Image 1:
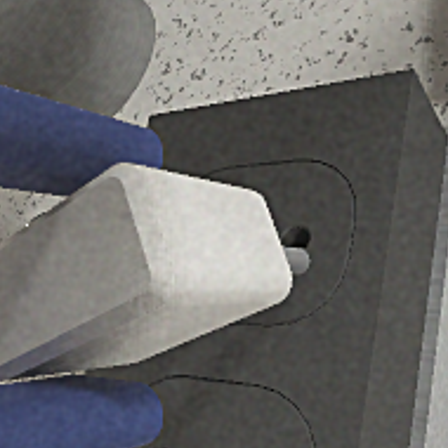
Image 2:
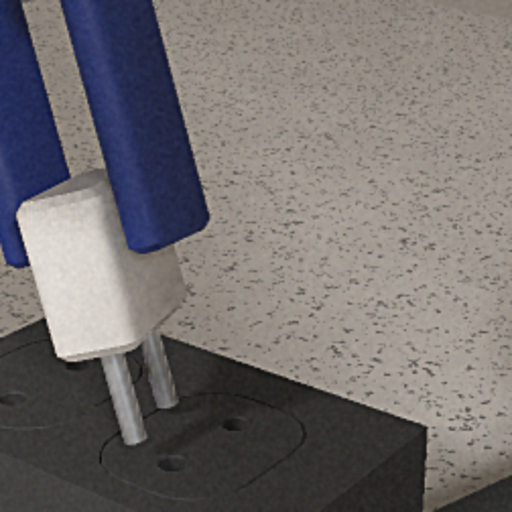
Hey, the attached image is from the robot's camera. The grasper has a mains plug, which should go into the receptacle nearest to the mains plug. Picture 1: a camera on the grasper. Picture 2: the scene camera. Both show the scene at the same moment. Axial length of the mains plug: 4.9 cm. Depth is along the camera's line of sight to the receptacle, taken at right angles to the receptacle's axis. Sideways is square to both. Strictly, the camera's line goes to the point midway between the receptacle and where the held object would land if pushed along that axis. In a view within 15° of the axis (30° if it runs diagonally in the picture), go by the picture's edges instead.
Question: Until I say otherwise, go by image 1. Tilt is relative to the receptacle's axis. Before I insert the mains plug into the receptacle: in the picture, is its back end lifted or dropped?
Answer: Dropped
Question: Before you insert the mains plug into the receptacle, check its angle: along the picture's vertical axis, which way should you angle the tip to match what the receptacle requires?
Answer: Down
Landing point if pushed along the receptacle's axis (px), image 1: (259, 288)
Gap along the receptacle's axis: 3 mm
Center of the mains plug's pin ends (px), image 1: (251, 282)
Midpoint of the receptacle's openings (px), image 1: (247, 240)
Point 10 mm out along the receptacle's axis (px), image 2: (204, 396)
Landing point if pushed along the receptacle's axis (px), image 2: (153, 437)
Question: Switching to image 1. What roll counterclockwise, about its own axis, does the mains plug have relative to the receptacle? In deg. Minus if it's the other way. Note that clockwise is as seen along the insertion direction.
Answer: 23
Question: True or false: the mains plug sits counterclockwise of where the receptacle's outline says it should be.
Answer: True.
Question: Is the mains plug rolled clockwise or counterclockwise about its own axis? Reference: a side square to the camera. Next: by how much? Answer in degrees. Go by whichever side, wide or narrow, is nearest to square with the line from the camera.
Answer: 22° counterclockwise
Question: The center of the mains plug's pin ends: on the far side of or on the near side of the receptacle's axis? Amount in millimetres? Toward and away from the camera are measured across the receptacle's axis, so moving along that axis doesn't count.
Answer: 9 mm to the near side
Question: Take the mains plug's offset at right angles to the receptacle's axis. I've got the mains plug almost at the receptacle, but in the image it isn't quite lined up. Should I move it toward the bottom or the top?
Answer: top
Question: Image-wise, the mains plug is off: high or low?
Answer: Low
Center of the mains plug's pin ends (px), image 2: (153, 424)
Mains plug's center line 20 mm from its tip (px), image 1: (185, 282)
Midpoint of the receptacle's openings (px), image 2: (204, 442)
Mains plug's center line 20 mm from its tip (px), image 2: (125, 326)
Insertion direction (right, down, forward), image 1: [0.60, 0.32, 0.73]
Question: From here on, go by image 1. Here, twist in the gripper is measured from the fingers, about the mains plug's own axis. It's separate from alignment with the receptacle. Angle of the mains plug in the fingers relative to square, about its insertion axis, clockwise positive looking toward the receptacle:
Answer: -22°
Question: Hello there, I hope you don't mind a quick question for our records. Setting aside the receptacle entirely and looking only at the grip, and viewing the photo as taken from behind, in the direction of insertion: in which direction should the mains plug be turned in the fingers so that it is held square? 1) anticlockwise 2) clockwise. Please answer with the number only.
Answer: 2
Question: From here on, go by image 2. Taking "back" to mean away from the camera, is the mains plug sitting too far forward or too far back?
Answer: too far back
